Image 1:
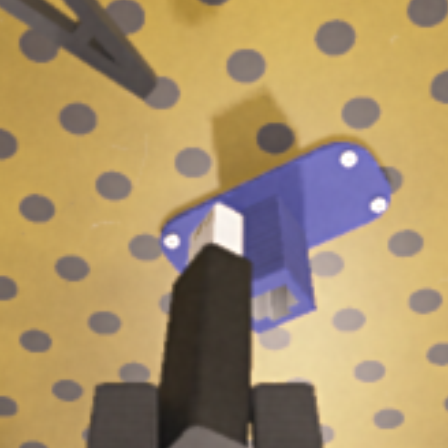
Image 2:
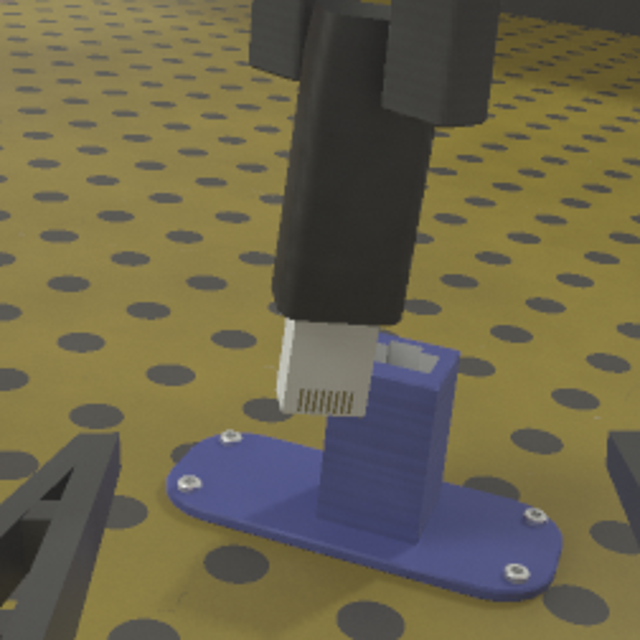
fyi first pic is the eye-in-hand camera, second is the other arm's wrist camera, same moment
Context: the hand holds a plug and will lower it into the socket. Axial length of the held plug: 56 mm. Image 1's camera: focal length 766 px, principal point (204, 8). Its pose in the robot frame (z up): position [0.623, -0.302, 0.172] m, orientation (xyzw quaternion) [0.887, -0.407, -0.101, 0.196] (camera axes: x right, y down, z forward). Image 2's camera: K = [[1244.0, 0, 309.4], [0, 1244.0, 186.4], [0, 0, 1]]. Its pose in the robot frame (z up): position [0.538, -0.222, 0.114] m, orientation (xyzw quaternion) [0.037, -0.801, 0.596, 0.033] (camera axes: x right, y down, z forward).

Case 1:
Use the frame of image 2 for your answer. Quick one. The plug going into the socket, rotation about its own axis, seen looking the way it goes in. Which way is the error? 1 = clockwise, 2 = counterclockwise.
2

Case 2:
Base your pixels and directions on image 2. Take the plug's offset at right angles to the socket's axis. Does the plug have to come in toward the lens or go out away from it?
out

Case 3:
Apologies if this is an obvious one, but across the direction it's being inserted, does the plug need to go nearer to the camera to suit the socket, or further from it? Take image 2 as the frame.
further

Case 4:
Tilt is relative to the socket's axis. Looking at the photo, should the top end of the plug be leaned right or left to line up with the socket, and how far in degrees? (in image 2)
Left, 2°

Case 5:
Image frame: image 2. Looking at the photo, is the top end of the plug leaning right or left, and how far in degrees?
Right, 2°

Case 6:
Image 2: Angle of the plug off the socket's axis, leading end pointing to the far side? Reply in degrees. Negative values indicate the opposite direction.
1

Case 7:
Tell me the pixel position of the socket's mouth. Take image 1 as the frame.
(270, 302)

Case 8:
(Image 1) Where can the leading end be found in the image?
(215, 224)

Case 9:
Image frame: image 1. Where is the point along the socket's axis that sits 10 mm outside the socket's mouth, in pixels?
(273, 335)

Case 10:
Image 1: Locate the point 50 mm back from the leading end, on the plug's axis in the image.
(200, 428)

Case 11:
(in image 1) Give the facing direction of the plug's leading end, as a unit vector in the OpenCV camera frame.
[0.06, -0.44, 0.89]

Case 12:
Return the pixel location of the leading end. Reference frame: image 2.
(319, 404)

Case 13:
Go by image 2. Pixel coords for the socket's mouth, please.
(398, 356)

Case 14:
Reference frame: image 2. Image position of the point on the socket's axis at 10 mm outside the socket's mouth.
(405, 300)

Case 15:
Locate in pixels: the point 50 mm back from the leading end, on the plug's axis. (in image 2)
(374, 56)

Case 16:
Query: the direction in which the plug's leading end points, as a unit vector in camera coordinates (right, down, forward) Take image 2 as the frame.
[-0.14, 0.94, 0.31]

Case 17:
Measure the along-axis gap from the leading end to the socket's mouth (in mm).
4.8 mm

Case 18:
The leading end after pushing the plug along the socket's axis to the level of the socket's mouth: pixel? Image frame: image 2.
(316, 435)

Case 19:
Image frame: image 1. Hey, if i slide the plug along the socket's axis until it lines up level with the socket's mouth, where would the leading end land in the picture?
(216, 210)
